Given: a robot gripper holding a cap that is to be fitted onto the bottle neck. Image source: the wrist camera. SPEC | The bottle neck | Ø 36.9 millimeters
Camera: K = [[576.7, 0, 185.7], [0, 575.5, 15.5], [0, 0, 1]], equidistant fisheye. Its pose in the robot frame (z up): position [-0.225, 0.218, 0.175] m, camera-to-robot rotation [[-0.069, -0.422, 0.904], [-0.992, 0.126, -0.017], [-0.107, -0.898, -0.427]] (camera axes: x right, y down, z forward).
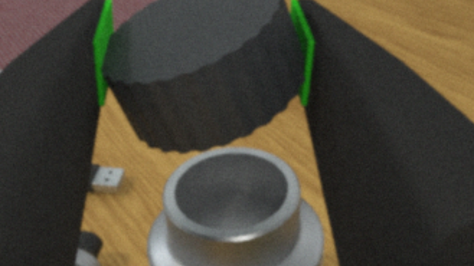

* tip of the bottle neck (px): [231, 188]
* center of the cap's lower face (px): [217, 89]
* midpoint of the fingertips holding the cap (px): [201, 27]
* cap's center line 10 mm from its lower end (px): [201, 54]
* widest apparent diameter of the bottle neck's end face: 133 px
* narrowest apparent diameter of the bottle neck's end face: 89 px
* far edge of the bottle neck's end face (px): [227, 147]
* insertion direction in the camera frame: [0.11, 0.90, 0.43]
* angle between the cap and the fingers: 90°
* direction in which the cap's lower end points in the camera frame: [0.38, 0.84, 0.39]
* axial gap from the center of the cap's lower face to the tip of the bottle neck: 31.9 mm
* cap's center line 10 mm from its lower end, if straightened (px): [213, 52]
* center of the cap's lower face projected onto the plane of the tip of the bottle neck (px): [226, 189]
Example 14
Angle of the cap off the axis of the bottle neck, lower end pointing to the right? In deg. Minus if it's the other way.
16
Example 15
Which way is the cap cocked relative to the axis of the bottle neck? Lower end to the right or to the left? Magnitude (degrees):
16° right
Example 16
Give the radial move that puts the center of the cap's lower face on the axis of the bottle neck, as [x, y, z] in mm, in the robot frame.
[0.0, -1.1, 0.0]
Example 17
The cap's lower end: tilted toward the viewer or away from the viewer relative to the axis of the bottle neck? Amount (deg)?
0°
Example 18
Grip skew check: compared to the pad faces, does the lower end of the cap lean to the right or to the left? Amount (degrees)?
22° right
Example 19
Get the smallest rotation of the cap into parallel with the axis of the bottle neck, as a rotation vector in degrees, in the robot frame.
[16, -1, 0]
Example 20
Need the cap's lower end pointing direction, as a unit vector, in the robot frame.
[-0.02, -0.28, -0.96]
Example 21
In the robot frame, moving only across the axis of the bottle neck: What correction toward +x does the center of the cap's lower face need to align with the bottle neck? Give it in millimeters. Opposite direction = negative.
0.0
